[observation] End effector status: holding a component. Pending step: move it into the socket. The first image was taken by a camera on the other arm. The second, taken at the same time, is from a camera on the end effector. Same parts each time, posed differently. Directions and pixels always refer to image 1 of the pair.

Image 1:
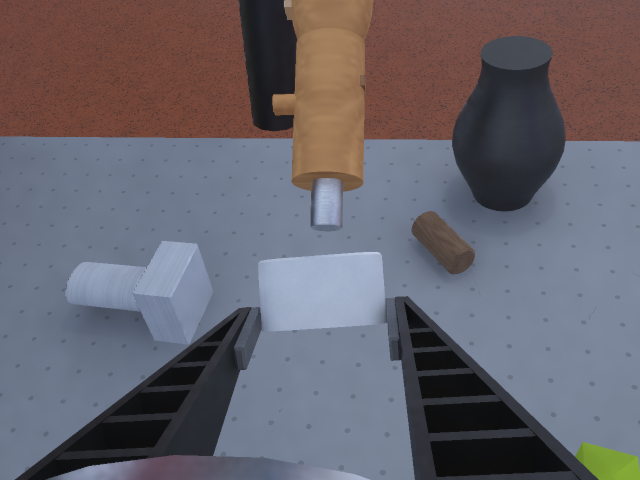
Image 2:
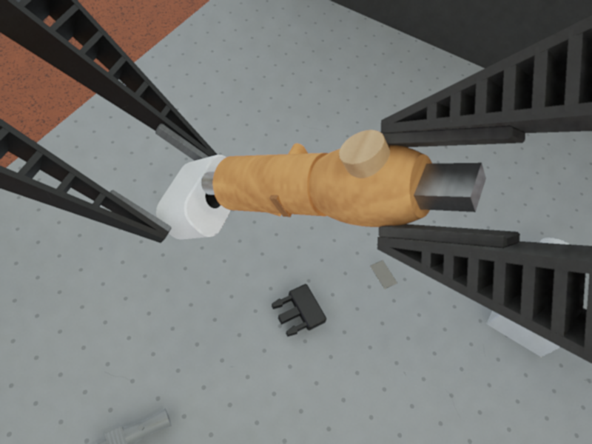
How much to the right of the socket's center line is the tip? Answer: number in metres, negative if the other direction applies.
0.0006
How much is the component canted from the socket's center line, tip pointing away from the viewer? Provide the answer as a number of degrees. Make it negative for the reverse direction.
-7
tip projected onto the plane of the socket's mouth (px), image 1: (328, 254)
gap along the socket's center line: 0.0060 m

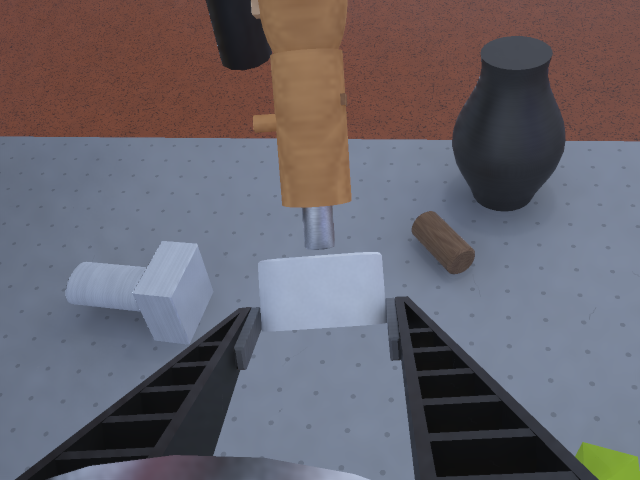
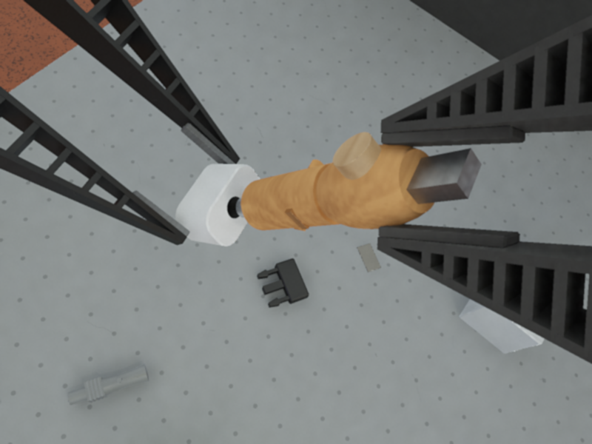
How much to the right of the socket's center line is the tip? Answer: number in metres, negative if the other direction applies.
-0.0012
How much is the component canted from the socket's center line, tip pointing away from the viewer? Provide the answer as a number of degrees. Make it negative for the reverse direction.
15
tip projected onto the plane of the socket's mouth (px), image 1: (320, 257)
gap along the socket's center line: 0.0026 m

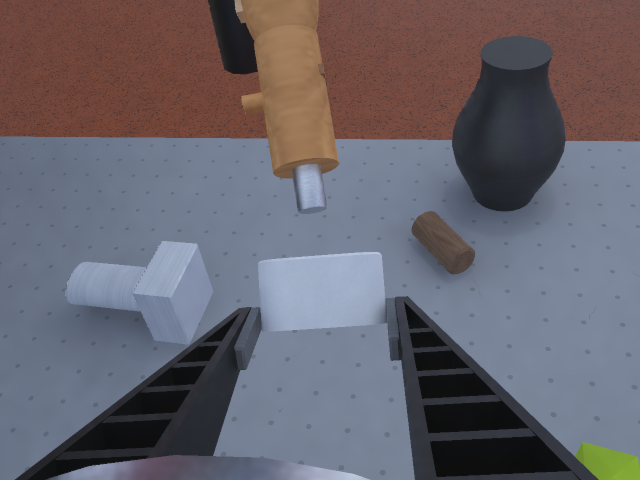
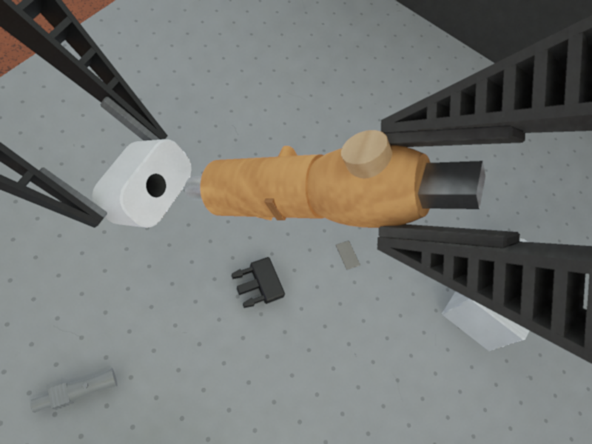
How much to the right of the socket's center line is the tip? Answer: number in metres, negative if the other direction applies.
-0.0023
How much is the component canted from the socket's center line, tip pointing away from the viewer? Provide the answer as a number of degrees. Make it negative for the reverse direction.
-4
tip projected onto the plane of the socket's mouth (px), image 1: (316, 259)
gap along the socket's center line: 0.0118 m
